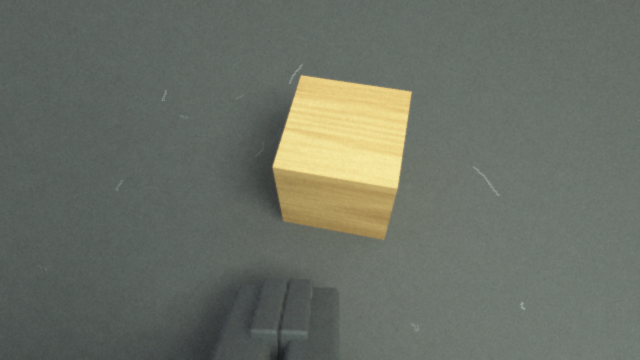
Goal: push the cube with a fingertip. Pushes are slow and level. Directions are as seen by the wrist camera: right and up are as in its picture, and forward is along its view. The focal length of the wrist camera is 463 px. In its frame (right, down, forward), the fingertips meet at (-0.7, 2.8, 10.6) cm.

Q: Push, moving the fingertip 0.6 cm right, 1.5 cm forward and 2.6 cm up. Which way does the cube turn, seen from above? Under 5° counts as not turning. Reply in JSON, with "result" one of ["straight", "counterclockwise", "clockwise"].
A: {"result": "clockwise"}
